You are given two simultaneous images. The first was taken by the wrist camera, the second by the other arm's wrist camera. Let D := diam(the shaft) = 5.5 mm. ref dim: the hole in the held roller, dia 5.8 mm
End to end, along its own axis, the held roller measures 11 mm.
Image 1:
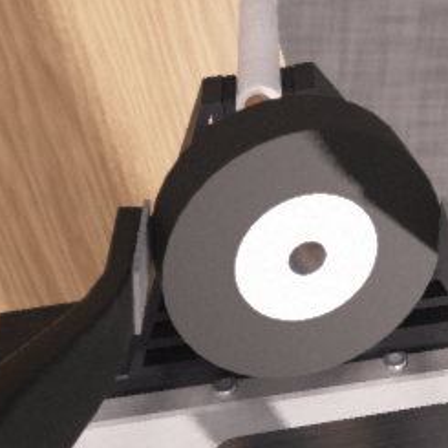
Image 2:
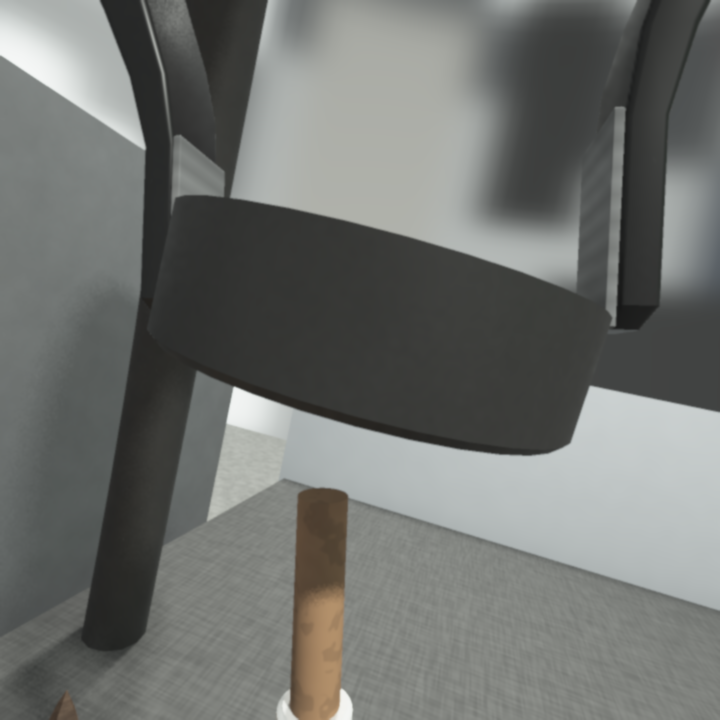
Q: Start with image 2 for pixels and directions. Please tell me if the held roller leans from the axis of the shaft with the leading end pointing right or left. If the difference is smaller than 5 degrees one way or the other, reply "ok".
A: left

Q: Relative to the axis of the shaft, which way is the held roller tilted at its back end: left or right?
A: right

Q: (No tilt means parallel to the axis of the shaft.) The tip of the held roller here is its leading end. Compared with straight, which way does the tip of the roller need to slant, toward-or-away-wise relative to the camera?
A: Toward the camera

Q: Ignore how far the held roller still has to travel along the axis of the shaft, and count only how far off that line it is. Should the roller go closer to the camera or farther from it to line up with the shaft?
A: Farther

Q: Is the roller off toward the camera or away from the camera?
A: toward the camera
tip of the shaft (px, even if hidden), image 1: (260,167)
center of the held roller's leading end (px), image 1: (286,215)
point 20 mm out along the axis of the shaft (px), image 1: (260,232)
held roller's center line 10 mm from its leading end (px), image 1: (304,253)
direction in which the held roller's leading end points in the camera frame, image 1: [-0.32, -0.38, 0.87]
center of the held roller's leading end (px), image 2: (359,377)
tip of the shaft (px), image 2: (323,495)
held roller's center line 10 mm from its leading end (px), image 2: (385,282)
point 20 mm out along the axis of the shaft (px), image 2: (330,309)
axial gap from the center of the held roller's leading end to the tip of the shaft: 13.0 mm
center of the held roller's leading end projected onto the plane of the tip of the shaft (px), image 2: (354,502)
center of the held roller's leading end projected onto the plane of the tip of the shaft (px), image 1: (283,174)
